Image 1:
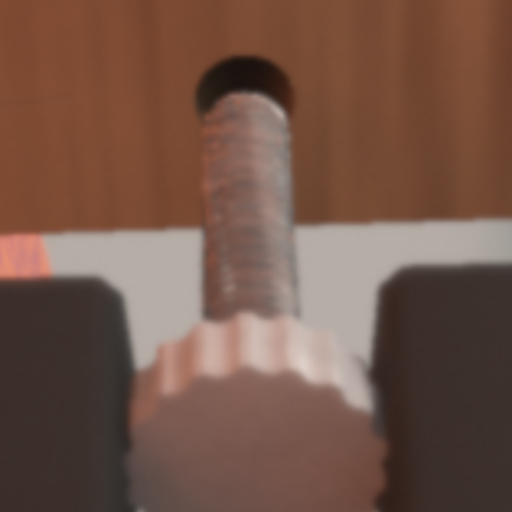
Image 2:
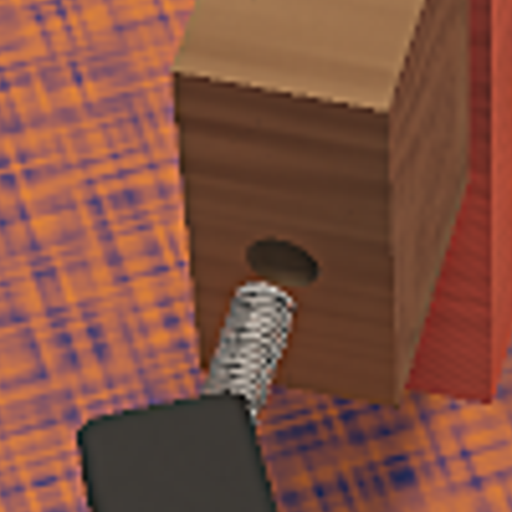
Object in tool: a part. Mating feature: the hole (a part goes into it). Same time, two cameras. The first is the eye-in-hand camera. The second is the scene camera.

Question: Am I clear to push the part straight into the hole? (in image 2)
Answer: Yes. It's lined up and straight, so push it straight in.
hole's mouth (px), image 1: [244, 100]
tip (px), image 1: [245, 129]
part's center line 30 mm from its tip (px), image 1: [253, 395]
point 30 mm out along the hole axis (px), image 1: [252, 352]
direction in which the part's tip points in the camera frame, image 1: [0.00, -0.61, 0.80]
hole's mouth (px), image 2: [282, 263]
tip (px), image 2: [265, 301]
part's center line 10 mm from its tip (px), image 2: [237, 385]
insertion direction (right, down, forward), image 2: [0.19, -0.79, 0.58]
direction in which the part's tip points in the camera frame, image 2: [0.19, -0.79, 0.58]
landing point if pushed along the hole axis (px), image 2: [278, 262]
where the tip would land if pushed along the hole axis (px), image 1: [244, 95]
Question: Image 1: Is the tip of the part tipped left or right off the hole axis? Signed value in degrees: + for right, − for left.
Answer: 0
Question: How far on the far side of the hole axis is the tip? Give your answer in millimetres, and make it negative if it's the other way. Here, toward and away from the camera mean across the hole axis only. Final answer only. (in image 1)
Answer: 0
